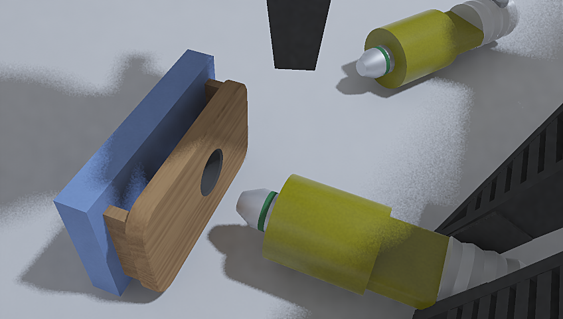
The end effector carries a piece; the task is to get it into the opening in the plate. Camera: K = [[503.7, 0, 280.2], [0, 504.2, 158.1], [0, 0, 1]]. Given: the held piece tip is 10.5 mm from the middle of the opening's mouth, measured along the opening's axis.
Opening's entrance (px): [212, 172]
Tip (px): [240, 201]
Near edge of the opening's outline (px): [204, 169]
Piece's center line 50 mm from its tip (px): [416, 265]
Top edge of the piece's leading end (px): [244, 191]
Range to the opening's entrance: 14.5 cm
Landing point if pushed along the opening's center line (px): [206, 190]
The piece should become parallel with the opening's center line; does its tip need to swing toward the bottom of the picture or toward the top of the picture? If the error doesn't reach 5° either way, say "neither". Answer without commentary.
neither
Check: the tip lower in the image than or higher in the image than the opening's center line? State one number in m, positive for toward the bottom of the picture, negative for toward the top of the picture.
0.0052
